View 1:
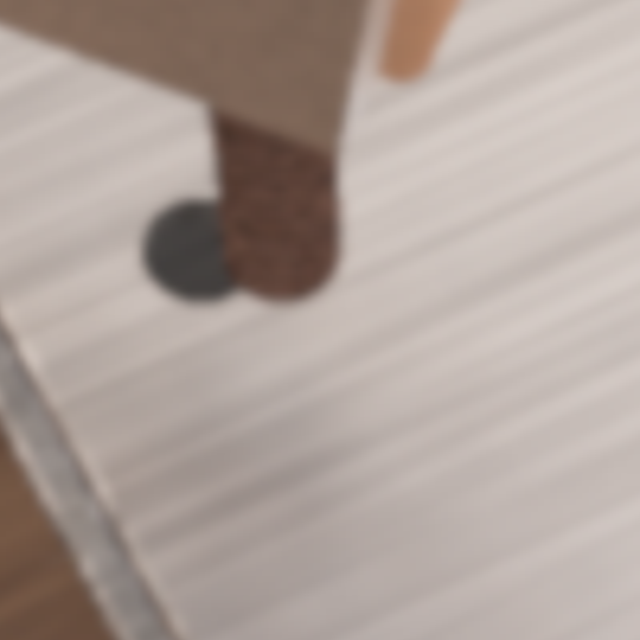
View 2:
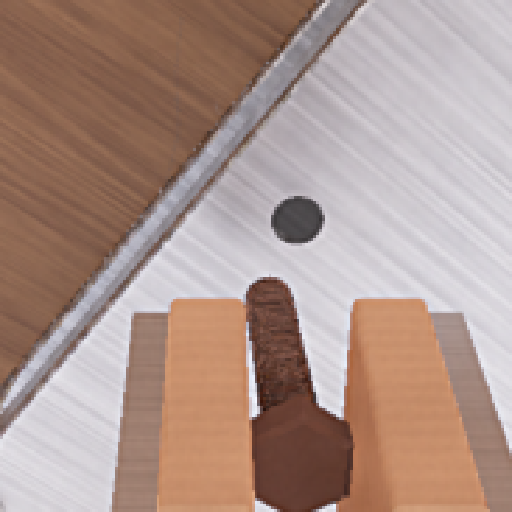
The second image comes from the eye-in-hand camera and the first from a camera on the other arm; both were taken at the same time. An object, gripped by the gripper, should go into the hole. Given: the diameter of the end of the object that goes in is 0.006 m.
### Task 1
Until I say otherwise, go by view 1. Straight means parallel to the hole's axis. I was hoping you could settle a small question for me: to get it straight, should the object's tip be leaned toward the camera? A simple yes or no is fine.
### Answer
No
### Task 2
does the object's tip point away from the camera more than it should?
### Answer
no
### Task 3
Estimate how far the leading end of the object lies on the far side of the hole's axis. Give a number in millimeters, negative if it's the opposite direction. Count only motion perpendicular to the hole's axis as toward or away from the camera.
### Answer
-5.3
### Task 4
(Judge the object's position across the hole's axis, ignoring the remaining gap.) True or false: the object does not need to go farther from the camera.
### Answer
False
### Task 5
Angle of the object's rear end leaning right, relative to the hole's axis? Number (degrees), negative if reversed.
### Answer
-7
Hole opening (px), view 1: (200, 250)
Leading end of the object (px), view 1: (283, 257)
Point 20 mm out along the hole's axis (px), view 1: (221, 39)
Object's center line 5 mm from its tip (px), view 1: (279, 199)
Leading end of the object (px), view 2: (268, 298)
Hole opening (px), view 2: (297, 220)
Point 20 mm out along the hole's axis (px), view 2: (307, 297)
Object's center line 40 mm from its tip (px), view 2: (296, 450)
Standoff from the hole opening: 9.8 mm
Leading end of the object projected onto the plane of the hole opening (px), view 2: (265, 261)
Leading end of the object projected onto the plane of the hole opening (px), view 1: (268, 346)
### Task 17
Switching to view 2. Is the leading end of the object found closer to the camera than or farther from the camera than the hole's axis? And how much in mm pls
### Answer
Farther, 5.1 mm
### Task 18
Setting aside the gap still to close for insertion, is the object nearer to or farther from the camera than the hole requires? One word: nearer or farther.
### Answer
farther
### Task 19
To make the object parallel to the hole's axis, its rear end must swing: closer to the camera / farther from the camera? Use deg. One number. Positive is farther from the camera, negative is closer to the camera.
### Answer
8
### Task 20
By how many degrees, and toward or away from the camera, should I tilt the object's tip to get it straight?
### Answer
8 degrees, toward the camera.
